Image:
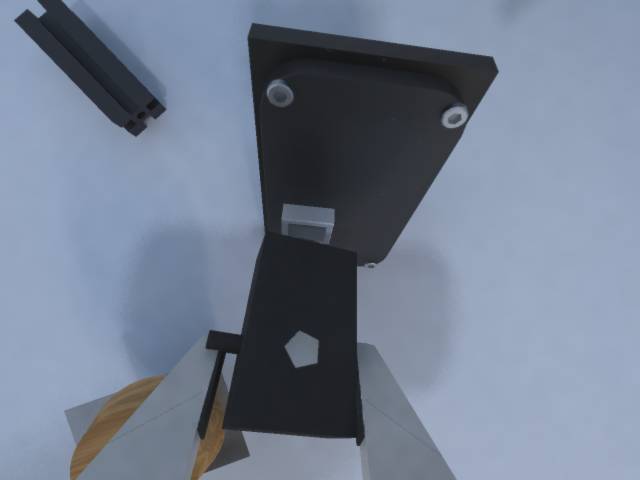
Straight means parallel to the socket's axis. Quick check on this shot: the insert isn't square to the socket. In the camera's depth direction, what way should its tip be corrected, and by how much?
Toward the camera, 3°

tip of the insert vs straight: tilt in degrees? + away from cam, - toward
+3°

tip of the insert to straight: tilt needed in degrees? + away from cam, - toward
-3°

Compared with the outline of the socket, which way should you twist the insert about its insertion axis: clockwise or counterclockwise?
Twist it counterclockwise.

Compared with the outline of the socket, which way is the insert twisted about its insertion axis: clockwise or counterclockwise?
It's twisted clockwise.

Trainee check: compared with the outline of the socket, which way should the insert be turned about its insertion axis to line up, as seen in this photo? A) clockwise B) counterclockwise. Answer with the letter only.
B

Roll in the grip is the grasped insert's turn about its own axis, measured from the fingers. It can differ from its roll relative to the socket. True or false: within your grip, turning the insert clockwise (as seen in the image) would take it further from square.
True

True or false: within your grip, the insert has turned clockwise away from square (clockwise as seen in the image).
True

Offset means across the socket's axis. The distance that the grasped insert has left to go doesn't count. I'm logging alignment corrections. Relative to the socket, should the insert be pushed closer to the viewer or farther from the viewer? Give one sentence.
It should be pushed closer to the viewer.

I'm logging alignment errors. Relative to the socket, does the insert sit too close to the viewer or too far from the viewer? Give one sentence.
It sits too far from the viewer.

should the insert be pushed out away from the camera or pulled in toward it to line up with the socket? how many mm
pulled in toward the camera, 2.4 mm
